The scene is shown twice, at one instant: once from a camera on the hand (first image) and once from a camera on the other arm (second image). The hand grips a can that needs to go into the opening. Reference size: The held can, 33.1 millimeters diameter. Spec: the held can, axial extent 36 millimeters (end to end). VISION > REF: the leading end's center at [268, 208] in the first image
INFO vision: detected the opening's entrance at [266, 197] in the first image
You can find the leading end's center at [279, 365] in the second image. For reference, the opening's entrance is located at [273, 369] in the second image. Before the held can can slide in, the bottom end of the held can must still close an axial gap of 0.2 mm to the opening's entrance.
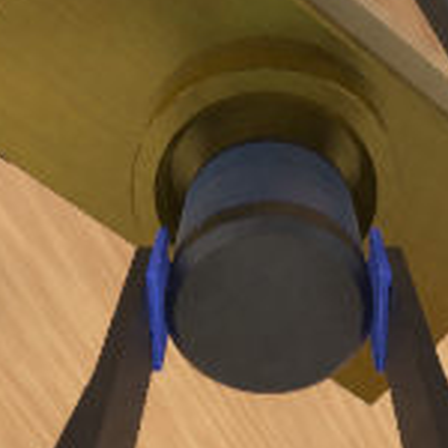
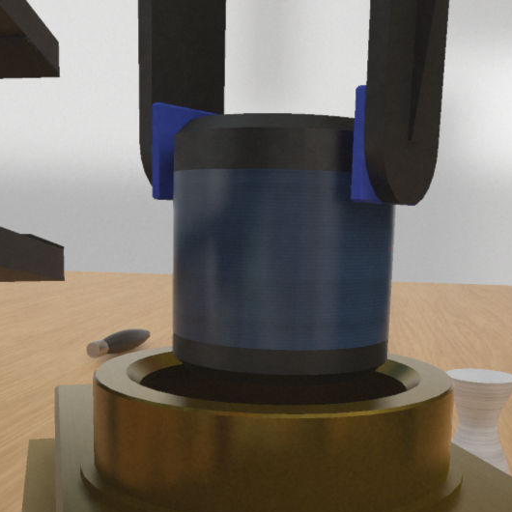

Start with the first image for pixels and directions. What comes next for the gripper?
It's lined up and straight, so guide it straight in.
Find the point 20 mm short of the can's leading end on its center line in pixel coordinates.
[268, 262]
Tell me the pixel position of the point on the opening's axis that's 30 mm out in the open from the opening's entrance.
[266, 281]
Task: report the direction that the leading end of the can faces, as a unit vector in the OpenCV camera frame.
[0.00, -0.35, 0.94]
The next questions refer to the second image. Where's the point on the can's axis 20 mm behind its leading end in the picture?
[283, 235]
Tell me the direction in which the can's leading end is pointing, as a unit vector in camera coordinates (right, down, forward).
[-0.03, 0.98, 0.17]
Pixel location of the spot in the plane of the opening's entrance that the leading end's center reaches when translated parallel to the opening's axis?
[279, 366]
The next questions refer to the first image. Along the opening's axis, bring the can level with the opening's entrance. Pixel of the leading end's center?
[268, 208]
